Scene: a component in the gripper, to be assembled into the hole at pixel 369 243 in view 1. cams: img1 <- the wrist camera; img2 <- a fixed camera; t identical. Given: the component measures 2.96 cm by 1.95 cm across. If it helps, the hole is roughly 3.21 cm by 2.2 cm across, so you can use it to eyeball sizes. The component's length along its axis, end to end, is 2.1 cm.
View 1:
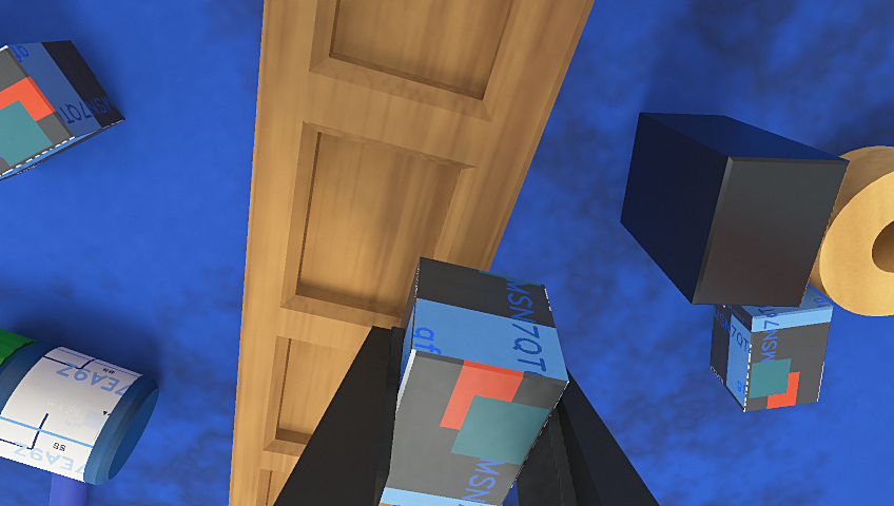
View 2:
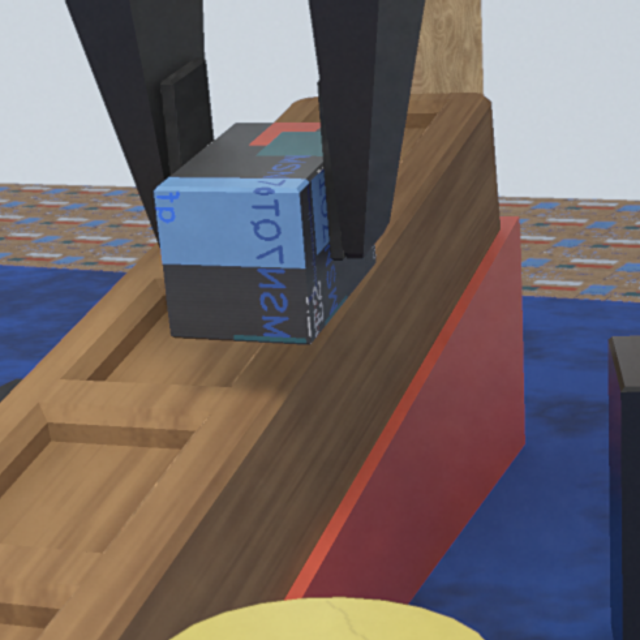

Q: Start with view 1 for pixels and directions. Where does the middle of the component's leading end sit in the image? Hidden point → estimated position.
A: (456, 341)
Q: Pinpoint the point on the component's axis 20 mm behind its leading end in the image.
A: (458, 441)
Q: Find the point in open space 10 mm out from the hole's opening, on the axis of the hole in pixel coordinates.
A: (359, 280)
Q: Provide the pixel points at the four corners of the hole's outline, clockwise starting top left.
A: (315, 136), (460, 175), (412, 328), (292, 301)
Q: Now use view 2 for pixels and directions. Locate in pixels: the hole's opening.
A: (190, 328)
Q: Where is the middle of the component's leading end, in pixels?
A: (277, 301)
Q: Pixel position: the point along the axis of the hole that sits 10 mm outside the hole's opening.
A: (180, 265)
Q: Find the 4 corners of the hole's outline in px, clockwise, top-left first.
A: (161, 283), (295, 285), (222, 380), (78, 373)
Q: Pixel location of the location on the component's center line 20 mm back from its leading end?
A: (264, 160)
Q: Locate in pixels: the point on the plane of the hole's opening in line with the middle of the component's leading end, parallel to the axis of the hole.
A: (284, 359)
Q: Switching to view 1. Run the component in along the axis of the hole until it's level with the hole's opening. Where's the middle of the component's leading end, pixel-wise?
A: (457, 307)
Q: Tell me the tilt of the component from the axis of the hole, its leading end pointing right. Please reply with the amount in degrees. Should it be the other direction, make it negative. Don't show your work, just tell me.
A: -1
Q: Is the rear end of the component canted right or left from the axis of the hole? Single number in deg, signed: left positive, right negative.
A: -1
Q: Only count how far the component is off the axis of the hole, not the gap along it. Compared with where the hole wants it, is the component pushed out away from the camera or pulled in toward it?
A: Pushed out
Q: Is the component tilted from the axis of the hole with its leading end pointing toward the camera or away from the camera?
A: away
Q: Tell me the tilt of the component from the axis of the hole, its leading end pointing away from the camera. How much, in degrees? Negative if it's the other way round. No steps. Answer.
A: 3
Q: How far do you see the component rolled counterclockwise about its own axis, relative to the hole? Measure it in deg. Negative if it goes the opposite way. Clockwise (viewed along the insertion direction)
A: 0
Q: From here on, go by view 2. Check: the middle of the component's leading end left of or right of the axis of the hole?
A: right
